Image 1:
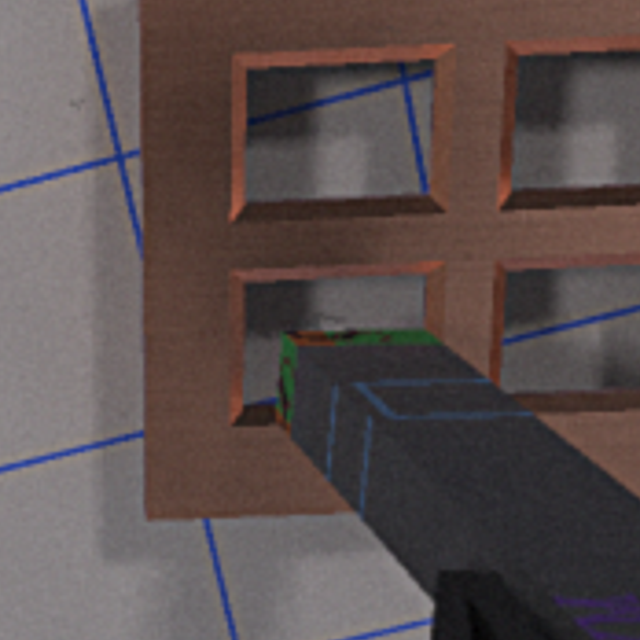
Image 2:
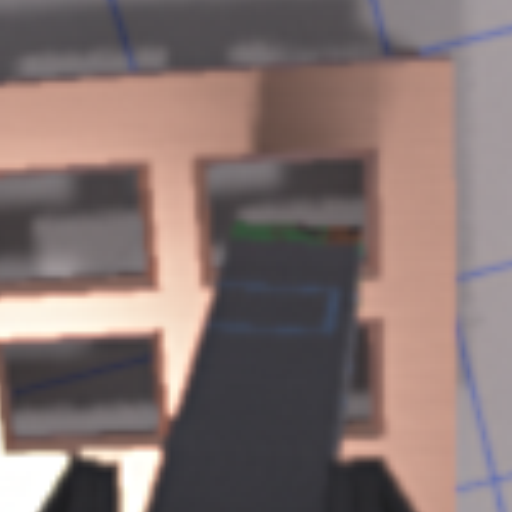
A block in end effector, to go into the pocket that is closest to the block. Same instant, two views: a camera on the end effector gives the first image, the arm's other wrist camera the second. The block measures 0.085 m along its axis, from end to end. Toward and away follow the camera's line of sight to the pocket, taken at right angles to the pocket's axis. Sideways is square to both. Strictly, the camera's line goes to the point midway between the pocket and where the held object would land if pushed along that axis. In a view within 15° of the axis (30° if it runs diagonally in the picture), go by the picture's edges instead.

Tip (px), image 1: [349, 374]
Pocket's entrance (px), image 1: [336, 345]
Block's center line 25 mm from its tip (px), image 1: [430, 451]
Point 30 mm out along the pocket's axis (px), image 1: [389, 430]
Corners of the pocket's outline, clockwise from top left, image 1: [246, 285], [430, 277], [425, 404], [245, 412]
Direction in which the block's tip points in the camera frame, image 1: [-0.09, -0.37, 0.92]
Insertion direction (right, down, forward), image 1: [0.03, -0.37, 0.93]
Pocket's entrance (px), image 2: [288, 219]
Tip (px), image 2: [298, 261]
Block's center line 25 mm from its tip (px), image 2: [278, 353]
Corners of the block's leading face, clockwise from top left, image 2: [235, 220], [363, 226], [360, 301], [235, 295]
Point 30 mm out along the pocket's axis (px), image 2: [298, 320]
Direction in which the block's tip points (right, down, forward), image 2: [0.12, -0.42, 0.90]
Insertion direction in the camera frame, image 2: [0.00, -0.42, 0.91]
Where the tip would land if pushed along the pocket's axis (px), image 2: [294, 222]
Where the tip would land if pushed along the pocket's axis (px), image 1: [329, 342]

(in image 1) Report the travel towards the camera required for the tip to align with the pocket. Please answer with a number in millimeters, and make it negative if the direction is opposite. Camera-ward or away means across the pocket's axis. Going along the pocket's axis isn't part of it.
-0.7

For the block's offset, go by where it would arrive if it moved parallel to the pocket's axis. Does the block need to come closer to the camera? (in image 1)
No.

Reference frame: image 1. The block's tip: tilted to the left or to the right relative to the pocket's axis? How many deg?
6° left

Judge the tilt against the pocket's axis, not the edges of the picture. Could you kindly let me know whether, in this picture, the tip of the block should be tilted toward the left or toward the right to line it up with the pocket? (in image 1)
The tip should be tilted toward the right.
